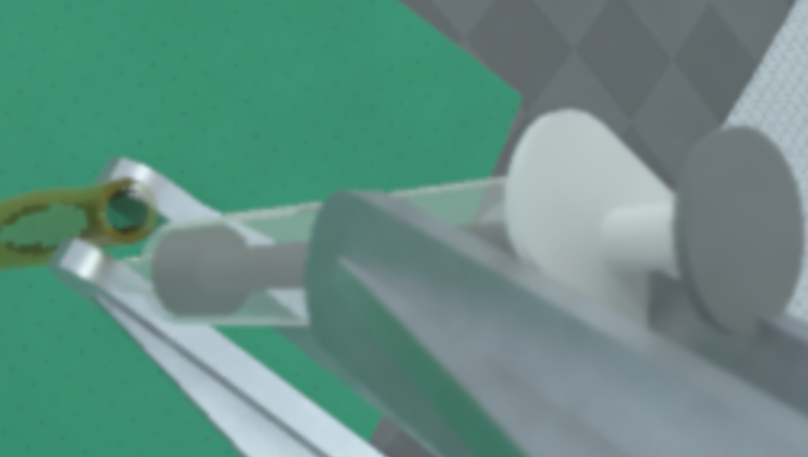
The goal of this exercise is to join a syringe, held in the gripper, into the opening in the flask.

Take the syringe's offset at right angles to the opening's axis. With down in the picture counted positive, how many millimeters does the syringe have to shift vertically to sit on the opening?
-9 mm
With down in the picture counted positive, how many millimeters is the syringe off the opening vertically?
9 mm
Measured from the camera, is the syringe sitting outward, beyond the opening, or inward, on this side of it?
Inward
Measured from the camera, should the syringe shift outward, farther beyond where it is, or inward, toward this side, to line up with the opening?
Outward
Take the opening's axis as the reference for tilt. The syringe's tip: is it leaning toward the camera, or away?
toward
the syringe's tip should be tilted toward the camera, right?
no
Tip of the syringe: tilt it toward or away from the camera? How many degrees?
Away, 9°
